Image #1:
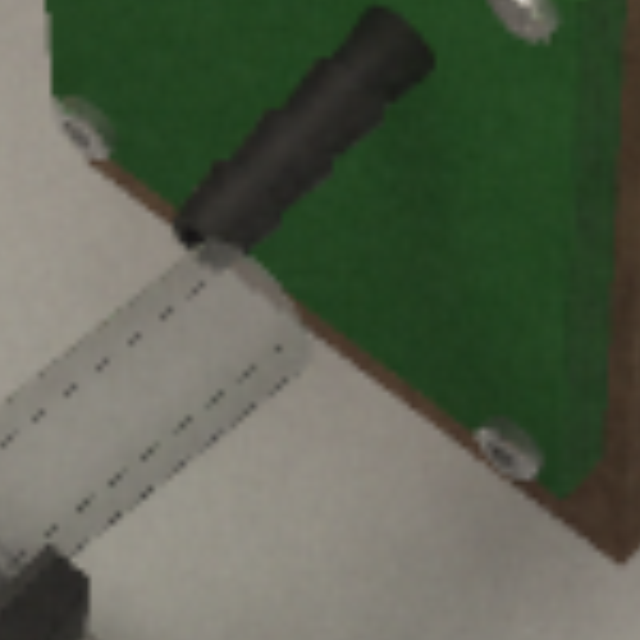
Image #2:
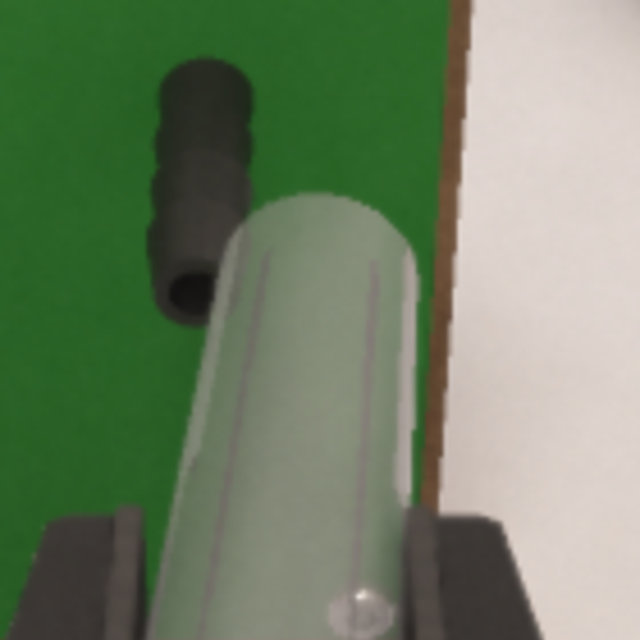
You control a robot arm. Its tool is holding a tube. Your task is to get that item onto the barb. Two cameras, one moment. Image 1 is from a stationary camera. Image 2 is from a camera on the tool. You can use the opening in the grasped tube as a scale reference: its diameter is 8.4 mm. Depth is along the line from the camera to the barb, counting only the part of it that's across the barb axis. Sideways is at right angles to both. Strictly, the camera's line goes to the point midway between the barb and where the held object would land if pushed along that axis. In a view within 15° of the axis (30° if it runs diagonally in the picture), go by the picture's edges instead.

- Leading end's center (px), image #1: (255, 304)
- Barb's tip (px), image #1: (198, 244)
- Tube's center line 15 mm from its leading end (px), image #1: (128, 406)
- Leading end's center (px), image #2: (319, 278)
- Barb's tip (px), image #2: (196, 293)
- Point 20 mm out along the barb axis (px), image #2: (186, 480)
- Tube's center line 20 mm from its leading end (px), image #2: (299, 442)
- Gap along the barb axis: 2.6 mm
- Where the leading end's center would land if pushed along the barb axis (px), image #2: (318, 257)
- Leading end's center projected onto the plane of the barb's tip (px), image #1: (275, 284)
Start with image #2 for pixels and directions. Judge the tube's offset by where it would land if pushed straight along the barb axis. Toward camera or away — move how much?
3.3 mm away from the camera.
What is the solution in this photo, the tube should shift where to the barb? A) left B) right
A
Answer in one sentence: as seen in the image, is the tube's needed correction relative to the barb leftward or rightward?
Its needed correction is leftward.
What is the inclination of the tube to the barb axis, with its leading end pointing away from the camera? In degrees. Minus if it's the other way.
5.9
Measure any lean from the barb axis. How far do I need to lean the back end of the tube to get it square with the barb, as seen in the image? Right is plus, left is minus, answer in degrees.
4.6°
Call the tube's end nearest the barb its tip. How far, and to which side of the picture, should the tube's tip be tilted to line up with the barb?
4.6° to the left
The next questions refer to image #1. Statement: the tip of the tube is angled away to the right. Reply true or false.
true
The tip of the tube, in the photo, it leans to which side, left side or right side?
right
